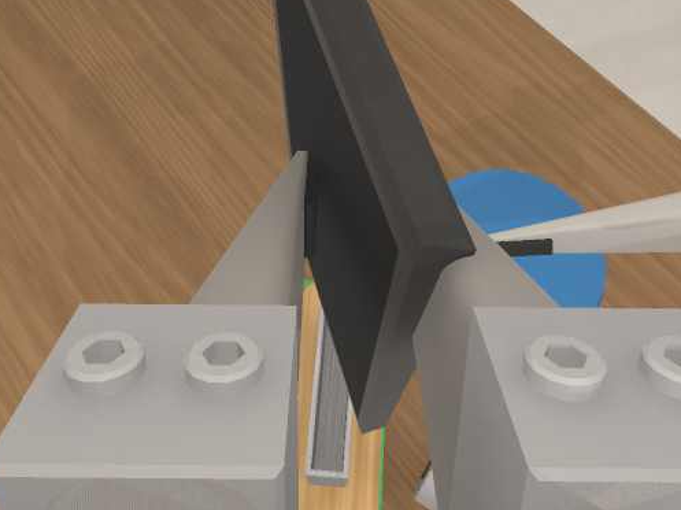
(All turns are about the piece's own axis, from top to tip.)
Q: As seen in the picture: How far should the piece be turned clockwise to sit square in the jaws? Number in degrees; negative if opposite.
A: 17
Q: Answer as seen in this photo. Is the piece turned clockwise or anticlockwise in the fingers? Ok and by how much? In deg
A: Anticlockwise, 17°
